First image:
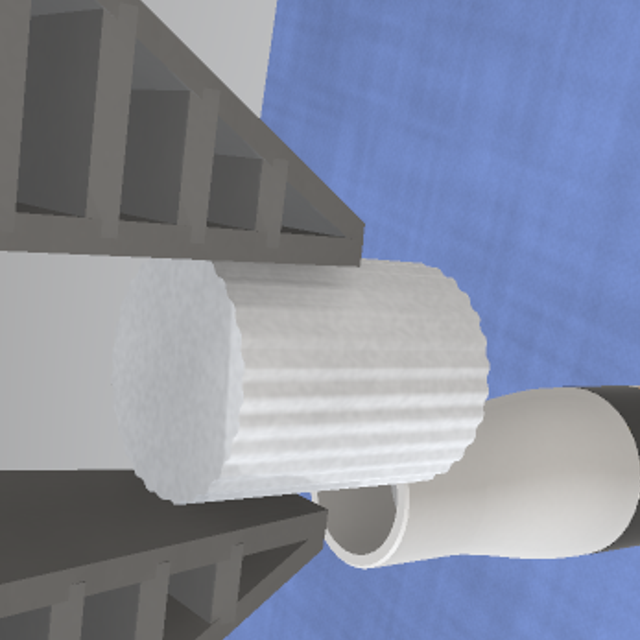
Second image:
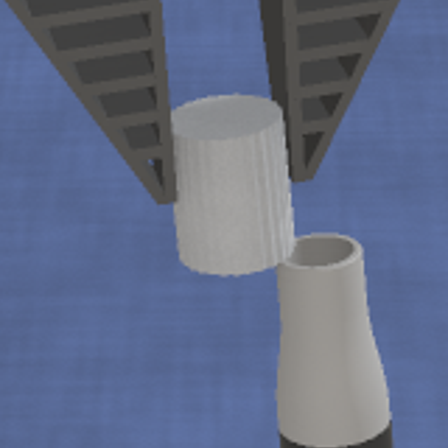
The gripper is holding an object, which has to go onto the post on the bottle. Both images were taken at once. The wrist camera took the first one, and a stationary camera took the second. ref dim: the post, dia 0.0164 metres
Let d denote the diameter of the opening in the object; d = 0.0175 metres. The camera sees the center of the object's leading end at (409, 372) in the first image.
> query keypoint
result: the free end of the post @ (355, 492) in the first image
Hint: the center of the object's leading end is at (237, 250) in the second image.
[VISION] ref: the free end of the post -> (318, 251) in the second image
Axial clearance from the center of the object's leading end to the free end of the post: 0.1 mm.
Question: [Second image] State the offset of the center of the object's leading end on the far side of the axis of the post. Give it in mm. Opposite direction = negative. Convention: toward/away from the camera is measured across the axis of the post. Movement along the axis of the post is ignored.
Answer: 3.6
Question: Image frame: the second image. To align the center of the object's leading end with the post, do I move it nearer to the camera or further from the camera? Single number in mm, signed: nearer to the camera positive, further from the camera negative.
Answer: 3.6
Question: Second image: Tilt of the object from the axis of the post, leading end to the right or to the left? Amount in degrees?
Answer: 0°
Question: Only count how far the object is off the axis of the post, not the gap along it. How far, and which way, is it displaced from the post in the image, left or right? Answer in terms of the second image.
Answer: 15.1 mm left
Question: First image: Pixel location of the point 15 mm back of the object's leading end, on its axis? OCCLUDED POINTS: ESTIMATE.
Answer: (289, 373)
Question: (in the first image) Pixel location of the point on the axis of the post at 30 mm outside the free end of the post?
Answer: (97, 517)
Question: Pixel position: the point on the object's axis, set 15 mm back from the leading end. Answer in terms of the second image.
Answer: (229, 177)
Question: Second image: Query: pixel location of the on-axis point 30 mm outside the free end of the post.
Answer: (304, 103)
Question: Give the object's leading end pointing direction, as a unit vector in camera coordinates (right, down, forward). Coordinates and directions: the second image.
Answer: [0.12, 0.91, 0.40]
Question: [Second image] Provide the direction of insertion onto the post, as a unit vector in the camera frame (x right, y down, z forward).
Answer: [0.12, 0.91, 0.40]
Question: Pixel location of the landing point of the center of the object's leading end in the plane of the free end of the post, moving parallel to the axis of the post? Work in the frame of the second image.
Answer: (237, 251)
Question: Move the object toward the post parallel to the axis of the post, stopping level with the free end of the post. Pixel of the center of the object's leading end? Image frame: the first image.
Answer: (410, 372)
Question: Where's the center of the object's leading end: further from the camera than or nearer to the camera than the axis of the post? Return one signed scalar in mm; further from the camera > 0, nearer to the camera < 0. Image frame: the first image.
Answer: -9.8
